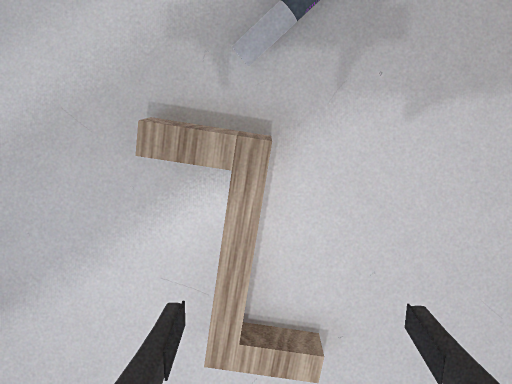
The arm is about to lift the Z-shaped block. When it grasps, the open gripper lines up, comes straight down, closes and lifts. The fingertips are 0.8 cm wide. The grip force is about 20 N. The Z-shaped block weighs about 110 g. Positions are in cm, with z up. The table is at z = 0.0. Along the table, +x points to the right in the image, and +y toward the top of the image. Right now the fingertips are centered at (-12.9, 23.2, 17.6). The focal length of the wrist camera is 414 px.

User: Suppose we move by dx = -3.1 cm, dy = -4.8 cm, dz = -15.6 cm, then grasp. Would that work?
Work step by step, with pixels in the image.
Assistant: Open fingertips: (183, 254) and (274, 255)
Their height above the table: 2.0 cm
Way in: clear.
The fingers overlap it by 0.9 cm from their tips.
Width at the pads: 2.2 cm
Once gripped, the pads press on it about 5° from head-on.
Weight: about 110 g
Center of mass: (236, 253), 0.1 cm horizontally from the middle of where it's gripped
The pads can hold that.
Answer: Yes

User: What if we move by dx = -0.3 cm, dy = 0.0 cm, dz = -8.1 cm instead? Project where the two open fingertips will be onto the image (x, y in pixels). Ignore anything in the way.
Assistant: (209, 222) and (340, 223)

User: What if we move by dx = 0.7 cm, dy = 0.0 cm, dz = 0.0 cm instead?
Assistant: (211, 312) and (431, 315)

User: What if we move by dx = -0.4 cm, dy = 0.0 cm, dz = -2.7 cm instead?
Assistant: (187, 270) and (366, 273)

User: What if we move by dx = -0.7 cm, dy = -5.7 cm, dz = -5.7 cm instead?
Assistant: (198, 360) and (336, 362)

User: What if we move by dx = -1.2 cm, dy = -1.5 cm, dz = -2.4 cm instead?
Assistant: (164, 313) and (343, 315)

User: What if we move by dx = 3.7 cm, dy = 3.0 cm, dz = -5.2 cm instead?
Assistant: (302, 172) and (464, 174)

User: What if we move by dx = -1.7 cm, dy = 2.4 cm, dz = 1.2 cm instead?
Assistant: (101, 247) and (359, 250)
